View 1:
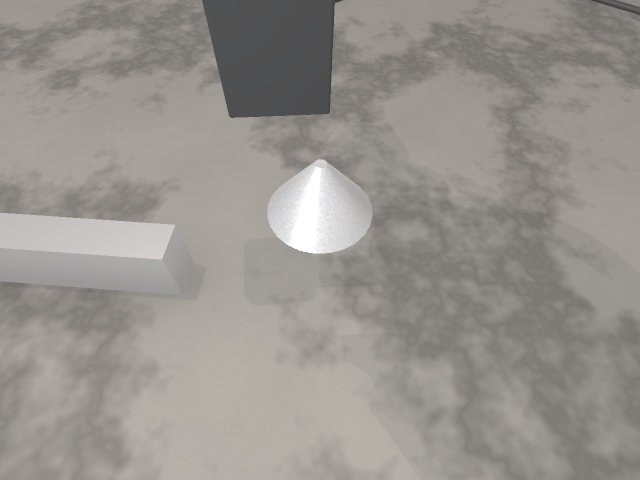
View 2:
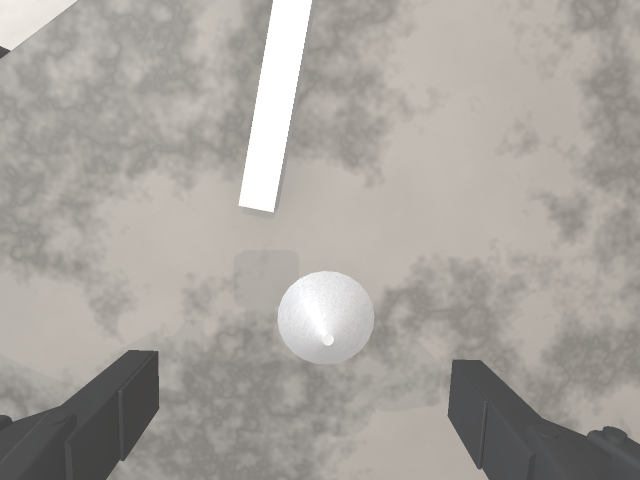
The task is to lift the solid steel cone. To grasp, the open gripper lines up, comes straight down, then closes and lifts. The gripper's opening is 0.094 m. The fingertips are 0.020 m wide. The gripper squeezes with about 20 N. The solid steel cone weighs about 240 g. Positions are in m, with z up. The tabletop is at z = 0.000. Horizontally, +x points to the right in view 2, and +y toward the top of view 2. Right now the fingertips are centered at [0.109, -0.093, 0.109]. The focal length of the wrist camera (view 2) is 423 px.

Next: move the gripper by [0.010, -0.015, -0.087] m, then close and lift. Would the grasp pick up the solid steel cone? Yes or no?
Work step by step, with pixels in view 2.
Open fingertips: [238, 329] and [414, 334]
Their height above the table: 0.022 m
Way in: clear.
The fingers overlap it by 0.011 m from their tips.
They meet a corner or a slope.
That's too steep for friction to hold.
Answer: No
